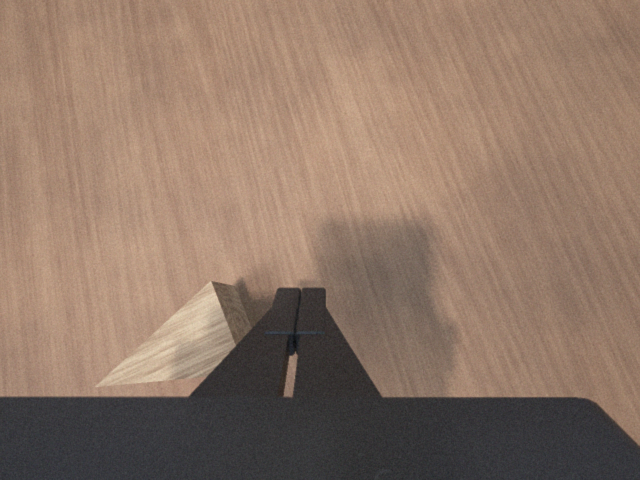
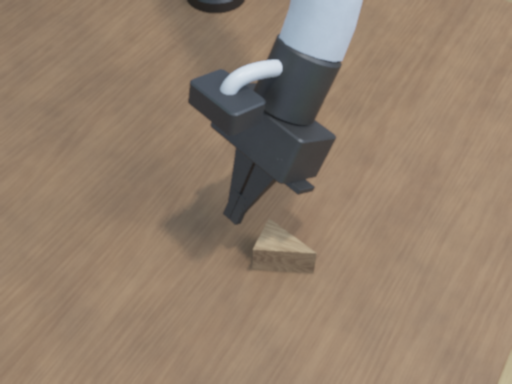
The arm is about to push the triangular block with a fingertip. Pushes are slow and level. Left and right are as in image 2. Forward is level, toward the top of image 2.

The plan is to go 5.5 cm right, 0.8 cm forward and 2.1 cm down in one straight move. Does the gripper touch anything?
Yes.
